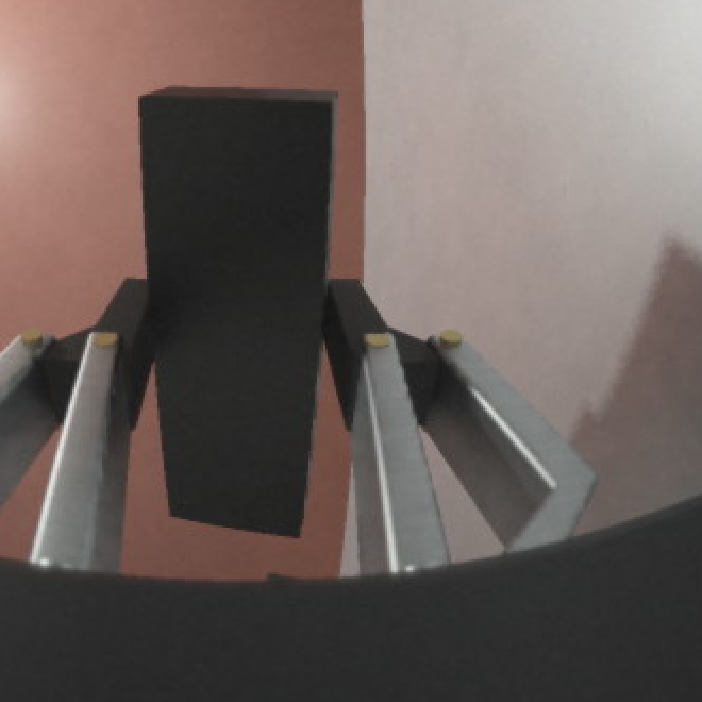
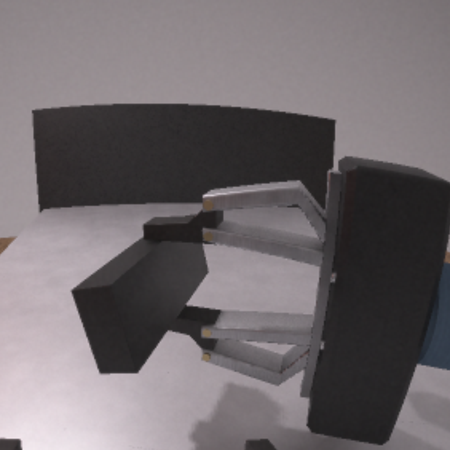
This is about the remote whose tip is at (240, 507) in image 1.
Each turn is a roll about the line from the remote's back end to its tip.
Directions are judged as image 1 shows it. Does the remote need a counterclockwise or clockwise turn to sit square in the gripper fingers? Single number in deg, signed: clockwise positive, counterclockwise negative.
-12
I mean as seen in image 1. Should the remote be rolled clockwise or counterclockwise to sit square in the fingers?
counterclockwise
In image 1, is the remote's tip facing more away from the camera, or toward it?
away
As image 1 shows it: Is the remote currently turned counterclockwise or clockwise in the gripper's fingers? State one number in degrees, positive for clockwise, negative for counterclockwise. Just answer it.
12
